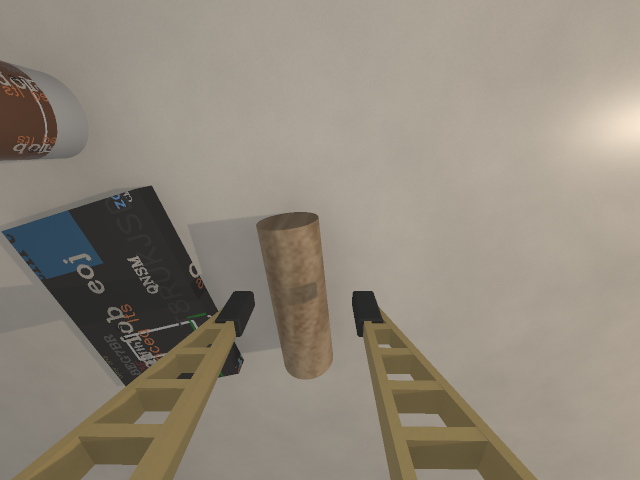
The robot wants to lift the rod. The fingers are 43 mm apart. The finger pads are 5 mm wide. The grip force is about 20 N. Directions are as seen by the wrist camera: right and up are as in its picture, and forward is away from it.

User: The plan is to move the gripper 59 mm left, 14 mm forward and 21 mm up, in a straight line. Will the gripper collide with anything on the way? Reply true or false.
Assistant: true
